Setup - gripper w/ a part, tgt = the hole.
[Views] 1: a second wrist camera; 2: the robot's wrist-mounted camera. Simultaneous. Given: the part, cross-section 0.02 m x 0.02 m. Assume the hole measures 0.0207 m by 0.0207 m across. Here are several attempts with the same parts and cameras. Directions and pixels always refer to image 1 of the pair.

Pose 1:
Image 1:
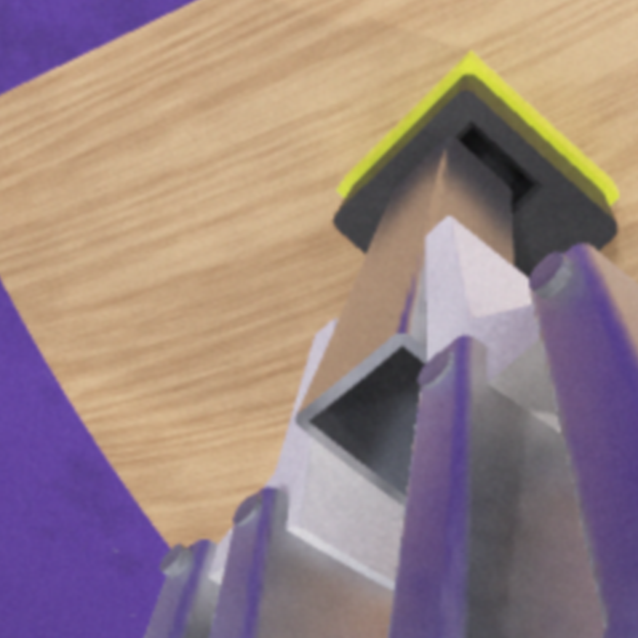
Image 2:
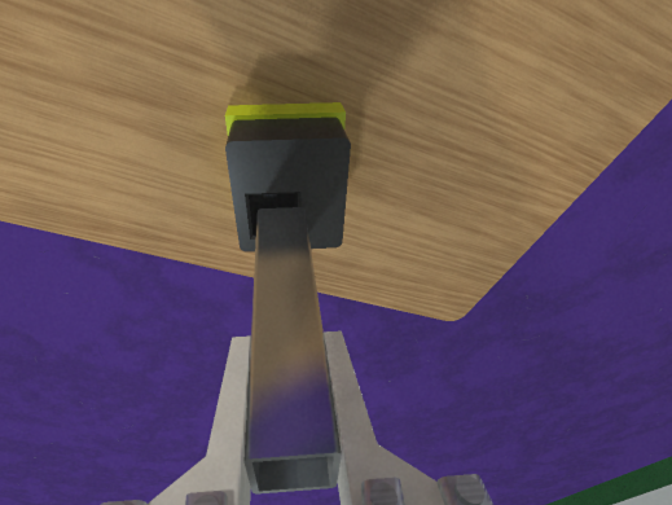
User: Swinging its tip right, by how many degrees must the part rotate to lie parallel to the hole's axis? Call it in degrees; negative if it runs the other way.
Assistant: 0
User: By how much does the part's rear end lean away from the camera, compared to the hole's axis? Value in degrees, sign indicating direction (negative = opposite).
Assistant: 0
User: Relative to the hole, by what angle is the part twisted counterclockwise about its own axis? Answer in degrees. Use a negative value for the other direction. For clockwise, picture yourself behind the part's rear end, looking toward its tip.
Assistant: 0
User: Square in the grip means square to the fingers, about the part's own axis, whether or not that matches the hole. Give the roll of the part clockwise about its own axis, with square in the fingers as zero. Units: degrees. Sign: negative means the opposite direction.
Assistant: 0
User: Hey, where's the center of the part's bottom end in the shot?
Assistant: [451, 191]
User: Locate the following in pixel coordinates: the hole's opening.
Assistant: [472, 188]
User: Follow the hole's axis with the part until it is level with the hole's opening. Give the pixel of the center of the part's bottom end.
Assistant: [452, 186]

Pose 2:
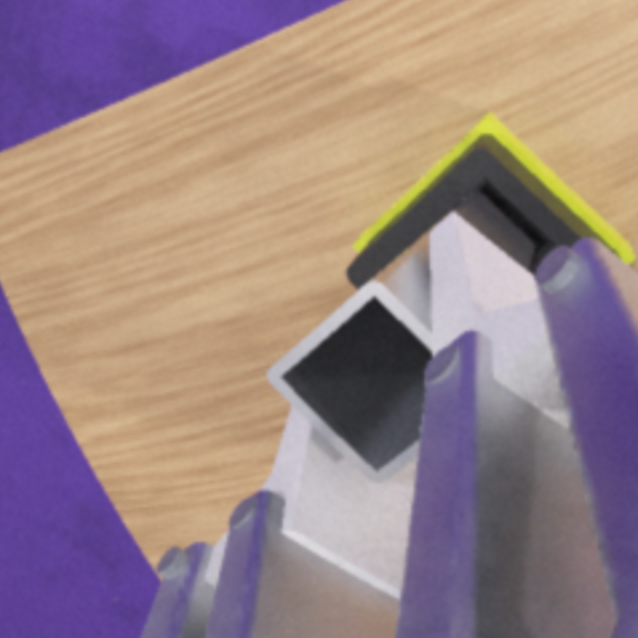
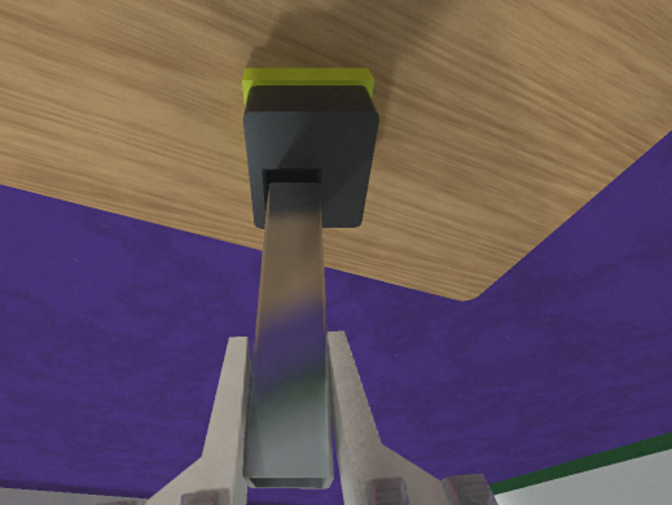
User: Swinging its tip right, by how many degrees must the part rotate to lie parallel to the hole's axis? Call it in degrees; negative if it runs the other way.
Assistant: -4
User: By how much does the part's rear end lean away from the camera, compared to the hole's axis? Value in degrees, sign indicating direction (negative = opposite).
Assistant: -5
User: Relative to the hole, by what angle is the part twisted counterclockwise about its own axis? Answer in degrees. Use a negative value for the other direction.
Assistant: 1
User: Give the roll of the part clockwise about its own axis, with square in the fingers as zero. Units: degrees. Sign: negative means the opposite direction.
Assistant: 0
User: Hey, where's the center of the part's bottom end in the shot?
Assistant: [476, 246]
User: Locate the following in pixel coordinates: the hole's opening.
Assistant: [485, 244]
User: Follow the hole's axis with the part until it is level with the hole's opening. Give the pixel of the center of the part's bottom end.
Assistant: [477, 242]

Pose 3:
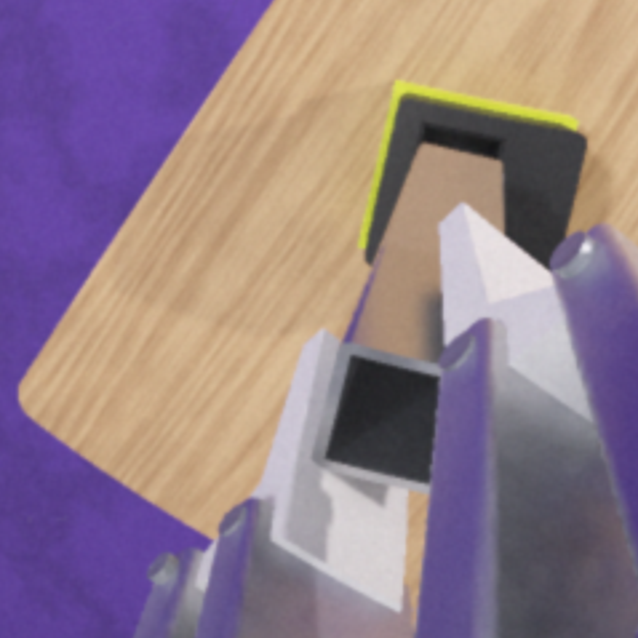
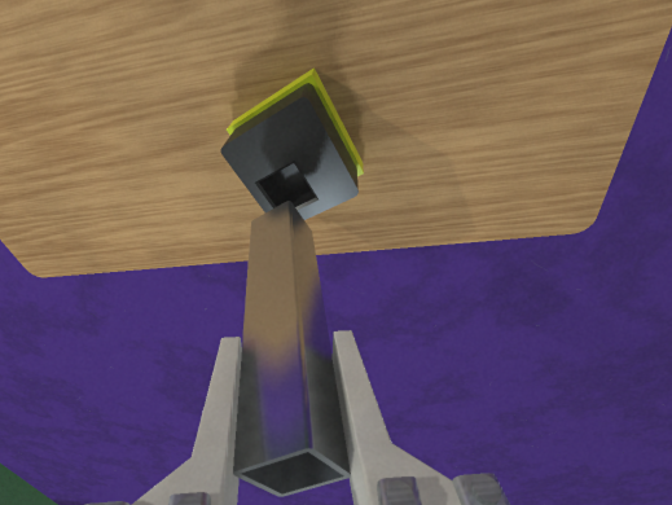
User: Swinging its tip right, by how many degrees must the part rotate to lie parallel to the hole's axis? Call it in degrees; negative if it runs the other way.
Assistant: -7
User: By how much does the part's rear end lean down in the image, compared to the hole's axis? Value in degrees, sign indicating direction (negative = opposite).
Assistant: 7
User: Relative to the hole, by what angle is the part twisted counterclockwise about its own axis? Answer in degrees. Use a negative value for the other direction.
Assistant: -1
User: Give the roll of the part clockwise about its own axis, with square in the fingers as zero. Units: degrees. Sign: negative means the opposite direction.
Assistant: -30
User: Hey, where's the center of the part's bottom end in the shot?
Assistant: [452, 191]
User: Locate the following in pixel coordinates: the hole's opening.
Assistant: [454, 172]
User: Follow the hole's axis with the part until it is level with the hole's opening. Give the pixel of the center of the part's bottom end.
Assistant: [445, 171]

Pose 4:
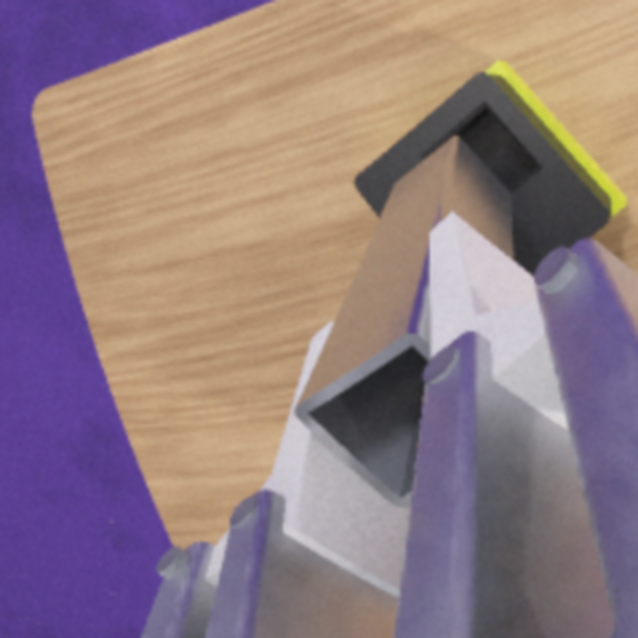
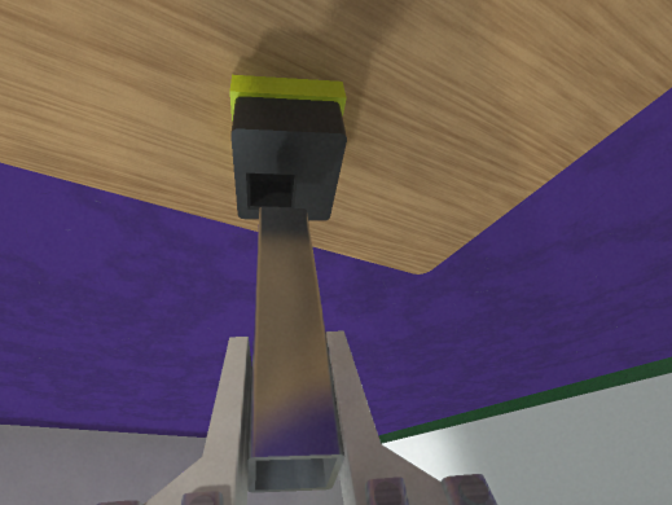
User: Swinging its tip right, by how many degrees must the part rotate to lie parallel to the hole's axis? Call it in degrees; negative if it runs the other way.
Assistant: 9
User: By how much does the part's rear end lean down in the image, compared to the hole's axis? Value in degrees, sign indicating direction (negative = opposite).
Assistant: 11
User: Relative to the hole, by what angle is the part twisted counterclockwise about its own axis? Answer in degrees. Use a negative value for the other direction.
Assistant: -1
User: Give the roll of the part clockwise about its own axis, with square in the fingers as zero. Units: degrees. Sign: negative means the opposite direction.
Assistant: 6
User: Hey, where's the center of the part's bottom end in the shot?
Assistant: [452, 191]
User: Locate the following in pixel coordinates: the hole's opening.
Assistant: [479, 163]
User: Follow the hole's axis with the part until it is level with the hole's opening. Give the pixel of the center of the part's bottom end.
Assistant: [472, 180]
